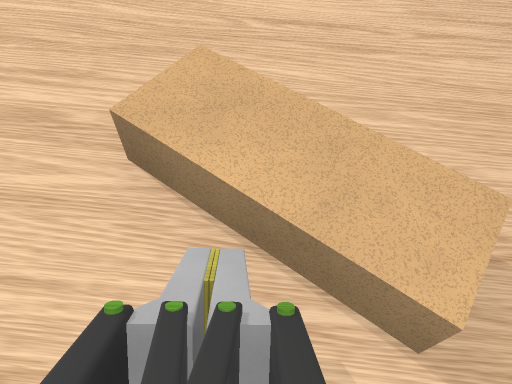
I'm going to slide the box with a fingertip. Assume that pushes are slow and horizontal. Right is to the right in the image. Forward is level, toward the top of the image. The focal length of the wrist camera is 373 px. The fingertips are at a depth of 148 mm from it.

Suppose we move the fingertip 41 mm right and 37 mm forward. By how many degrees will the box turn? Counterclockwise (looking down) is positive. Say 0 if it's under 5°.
19

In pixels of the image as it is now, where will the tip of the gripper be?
[310, 201]

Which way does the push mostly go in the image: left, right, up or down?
right
